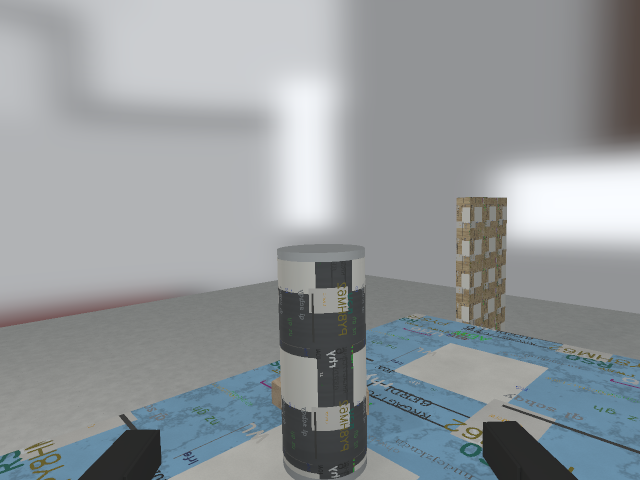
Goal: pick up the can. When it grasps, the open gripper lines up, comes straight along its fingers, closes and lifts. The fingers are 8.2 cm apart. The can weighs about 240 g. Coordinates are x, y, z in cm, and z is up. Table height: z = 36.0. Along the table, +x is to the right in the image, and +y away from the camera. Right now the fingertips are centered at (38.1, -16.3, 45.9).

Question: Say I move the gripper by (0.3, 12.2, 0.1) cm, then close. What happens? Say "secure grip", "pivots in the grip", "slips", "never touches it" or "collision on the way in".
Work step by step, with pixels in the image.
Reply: Open fingertips: (253, 314) and (399, 311)
Their height above the table: 10.0 cm
Way in: clear.
The fingers overlap it by 0.5 cm from their tips.
They meet a corner or a slope.
That's too steep for friction to hold.
Answer: slips
